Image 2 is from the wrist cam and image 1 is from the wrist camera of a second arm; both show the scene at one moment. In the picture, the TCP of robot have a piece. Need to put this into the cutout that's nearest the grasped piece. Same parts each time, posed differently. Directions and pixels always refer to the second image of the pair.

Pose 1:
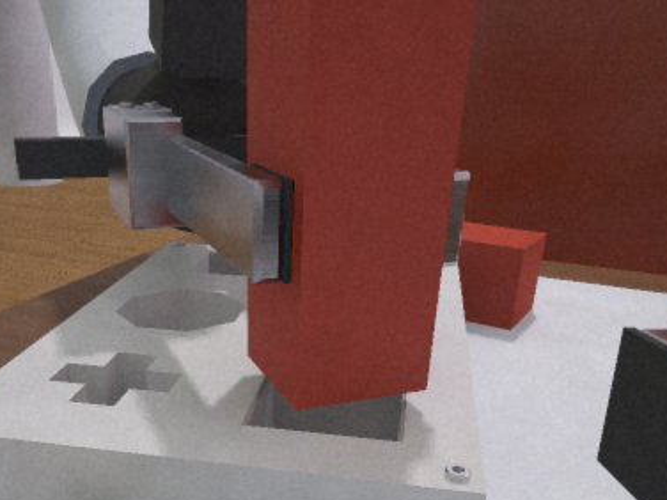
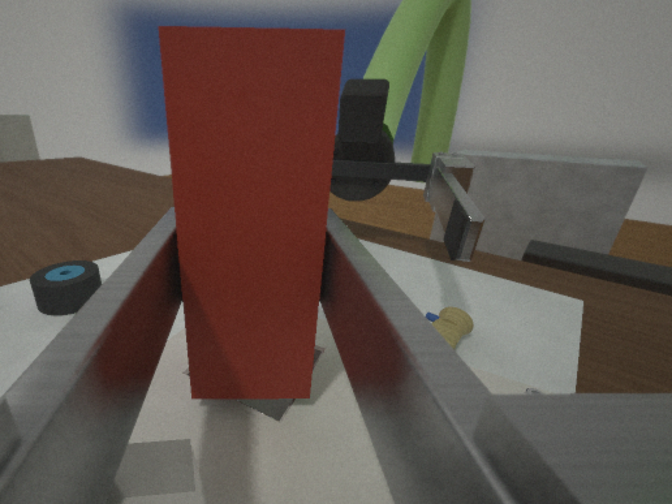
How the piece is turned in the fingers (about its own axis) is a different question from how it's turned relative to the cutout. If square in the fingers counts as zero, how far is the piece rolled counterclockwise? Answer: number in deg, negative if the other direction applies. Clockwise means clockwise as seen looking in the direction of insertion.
0
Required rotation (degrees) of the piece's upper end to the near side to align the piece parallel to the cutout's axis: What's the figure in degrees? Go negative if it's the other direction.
0
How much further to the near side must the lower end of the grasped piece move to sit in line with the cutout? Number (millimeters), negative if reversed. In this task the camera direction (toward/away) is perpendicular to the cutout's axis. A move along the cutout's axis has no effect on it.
-4.7
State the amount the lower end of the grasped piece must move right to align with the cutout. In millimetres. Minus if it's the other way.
2.4
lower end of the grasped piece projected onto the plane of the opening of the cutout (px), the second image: [251, 369]

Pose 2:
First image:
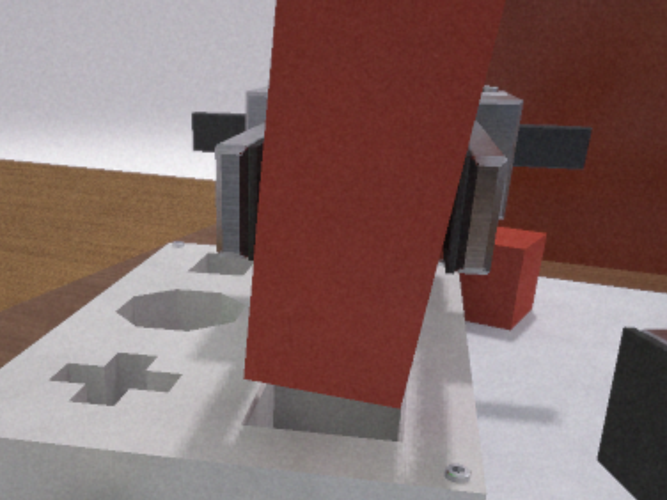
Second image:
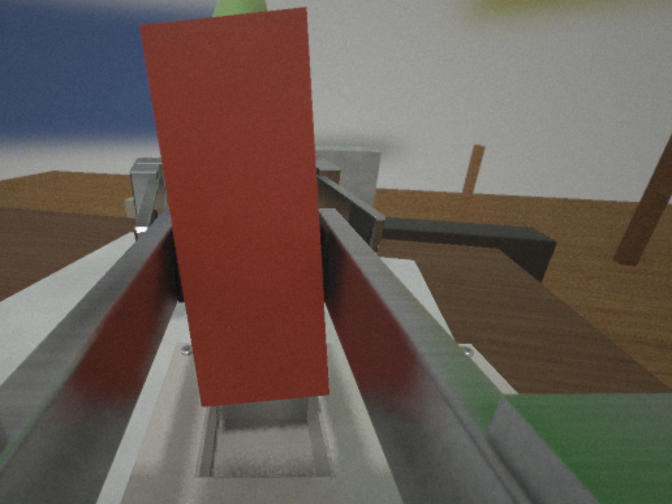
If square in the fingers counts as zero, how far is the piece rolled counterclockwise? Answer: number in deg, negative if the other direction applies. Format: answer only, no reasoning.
-1
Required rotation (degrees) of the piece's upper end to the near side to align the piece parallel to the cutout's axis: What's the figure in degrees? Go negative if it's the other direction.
9
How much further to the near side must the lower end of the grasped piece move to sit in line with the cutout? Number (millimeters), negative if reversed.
6.6
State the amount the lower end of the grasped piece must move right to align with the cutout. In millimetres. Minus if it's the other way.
0.4
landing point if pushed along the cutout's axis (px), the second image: [262, 399]
